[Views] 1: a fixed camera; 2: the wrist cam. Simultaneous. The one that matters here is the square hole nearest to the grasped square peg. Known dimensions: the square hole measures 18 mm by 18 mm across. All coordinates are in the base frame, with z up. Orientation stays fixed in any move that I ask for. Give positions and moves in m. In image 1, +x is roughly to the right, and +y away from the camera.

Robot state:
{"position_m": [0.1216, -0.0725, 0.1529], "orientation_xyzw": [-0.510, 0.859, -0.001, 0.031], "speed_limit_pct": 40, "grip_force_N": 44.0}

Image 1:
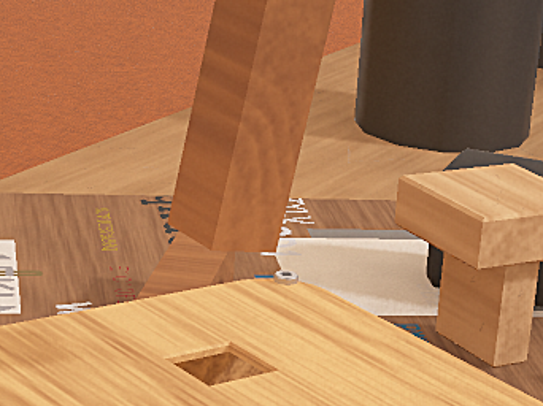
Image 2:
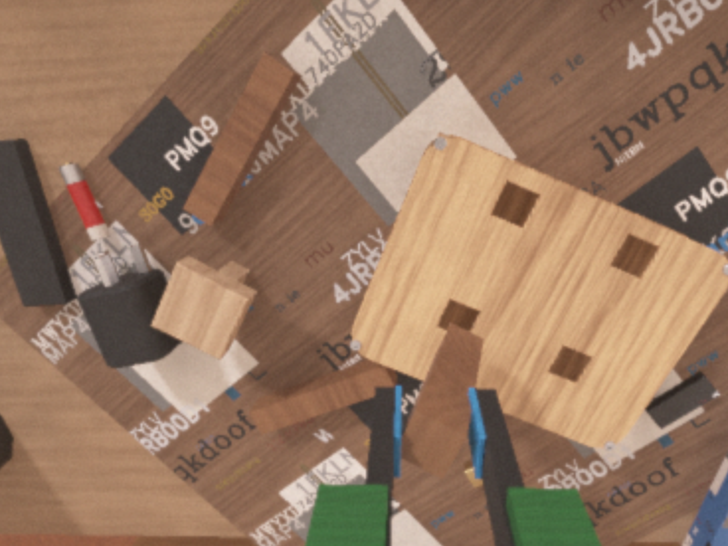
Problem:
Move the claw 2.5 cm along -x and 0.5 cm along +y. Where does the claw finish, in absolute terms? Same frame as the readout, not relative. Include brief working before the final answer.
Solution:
Now at [0.1216, -0.0725, 0.1529]
Move by [-0.0250, 0.0050, 0.0000]
x: 0.1216 - 0.0250 = 0.0966
y: -0.0725 + 0.0050 = -0.0675
z: 0.1529 + 0.0000 = 0.1529
Answer: [0.0966, -0.0675, 0.1529]

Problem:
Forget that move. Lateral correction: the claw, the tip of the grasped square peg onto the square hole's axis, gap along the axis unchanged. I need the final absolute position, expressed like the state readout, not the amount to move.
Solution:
[0.1228, -0.0740, 0.1529]
